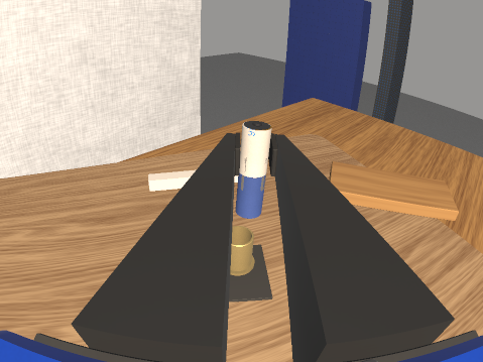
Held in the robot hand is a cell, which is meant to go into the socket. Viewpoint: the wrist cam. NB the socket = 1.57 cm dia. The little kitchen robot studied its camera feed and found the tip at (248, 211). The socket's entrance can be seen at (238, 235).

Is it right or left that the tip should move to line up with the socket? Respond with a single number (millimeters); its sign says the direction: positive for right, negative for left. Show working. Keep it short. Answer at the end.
Tip at (248, 211), socket at (238, 235)
Gap along the axis ≈ 18.6 mm
Pushed straight in, it lands at (246, 236)
Its miss has a component of 7.7 px right
Scale that way ≈ 1.71 px/mm
Offset = 7.7 / 1.71 = 4.5 mm
Answer: -4.5
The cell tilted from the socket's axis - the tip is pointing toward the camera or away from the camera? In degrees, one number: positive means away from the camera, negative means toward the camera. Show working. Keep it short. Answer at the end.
If it were straight, the cell would be seen about 51° from end-on
It's seen about 56° from end-on
Its rear end leans 56 - 51 = 5° away from the camera, so its tip points toward the camera
Answer: -5
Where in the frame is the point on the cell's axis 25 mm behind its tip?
(252, 171)
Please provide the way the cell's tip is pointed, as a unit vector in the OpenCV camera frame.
[-0.06, 0.93, 0.35]
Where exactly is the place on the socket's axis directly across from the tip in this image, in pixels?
(240, 210)
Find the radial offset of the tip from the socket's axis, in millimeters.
4.5
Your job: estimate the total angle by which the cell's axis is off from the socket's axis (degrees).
5
